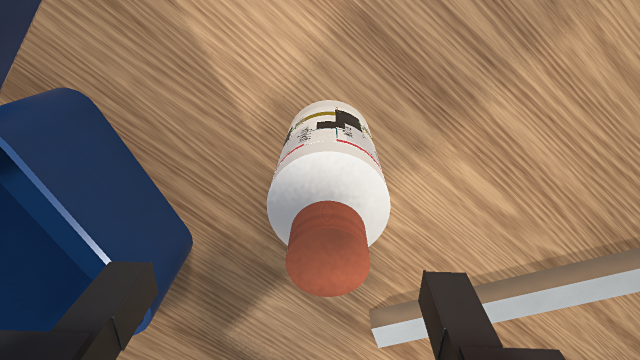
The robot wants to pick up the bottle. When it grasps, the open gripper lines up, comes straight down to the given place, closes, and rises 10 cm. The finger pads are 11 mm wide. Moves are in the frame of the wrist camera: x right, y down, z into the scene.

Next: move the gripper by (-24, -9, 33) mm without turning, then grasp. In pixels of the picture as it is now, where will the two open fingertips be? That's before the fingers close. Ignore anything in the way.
(129, 230) and (331, 236)

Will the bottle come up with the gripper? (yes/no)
no
